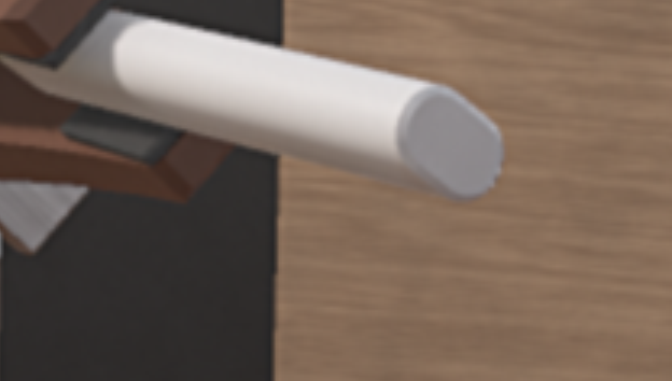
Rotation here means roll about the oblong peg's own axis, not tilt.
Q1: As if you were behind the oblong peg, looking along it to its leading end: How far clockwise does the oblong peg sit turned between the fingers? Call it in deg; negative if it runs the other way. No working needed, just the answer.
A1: 8

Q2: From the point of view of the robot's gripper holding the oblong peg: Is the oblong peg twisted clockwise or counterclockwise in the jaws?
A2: clockwise

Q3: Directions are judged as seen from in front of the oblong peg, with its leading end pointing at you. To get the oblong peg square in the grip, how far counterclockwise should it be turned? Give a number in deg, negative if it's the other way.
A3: -8

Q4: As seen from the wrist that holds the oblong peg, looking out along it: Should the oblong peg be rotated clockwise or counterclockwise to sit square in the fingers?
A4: counterclockwise
